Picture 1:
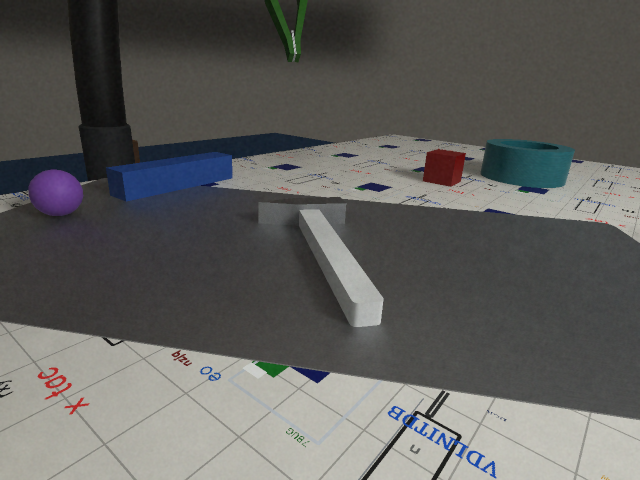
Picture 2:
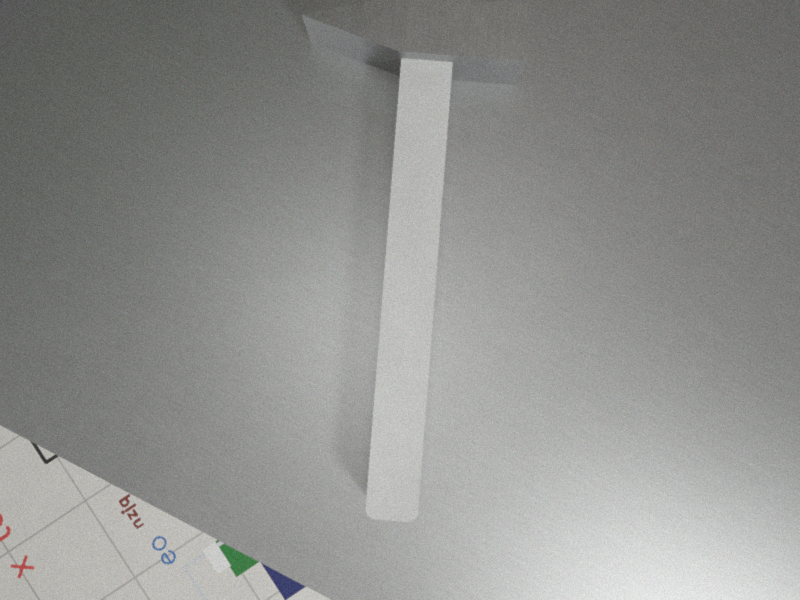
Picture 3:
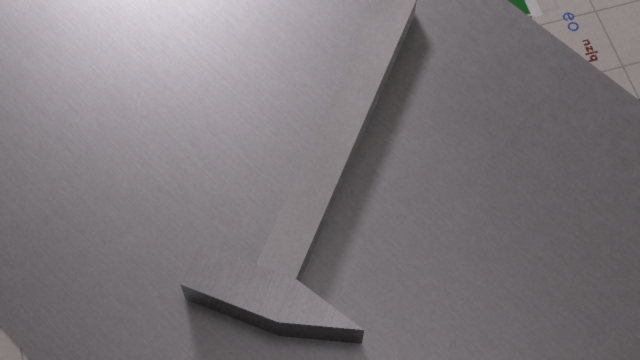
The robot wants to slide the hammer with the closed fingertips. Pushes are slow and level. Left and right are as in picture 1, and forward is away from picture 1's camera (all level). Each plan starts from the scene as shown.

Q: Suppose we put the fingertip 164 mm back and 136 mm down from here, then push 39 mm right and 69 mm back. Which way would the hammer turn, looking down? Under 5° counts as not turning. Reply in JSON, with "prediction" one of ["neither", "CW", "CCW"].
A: {"prediction": "neither"}

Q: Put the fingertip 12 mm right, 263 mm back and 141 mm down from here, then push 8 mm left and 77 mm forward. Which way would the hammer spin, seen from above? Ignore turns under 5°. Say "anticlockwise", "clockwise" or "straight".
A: clockwise

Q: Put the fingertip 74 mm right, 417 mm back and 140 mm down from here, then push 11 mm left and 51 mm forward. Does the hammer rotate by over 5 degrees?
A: No

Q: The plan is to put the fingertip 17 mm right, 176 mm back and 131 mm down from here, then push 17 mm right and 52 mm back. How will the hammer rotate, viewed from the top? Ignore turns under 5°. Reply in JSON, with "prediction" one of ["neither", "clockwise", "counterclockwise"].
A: {"prediction": "neither"}

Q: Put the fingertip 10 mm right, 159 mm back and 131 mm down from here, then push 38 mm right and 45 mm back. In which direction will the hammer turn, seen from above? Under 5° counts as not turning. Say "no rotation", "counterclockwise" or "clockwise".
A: clockwise

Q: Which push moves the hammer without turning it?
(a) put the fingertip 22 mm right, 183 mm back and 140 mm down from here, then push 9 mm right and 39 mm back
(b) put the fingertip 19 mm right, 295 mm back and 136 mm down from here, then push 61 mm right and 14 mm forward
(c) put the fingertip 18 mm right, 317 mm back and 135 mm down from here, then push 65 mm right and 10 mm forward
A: (a)

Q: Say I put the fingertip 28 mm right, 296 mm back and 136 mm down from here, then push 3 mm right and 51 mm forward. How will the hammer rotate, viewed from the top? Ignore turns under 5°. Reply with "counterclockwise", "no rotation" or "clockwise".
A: counterclockwise

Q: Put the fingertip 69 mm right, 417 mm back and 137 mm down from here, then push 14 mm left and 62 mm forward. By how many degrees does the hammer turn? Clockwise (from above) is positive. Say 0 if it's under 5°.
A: 0
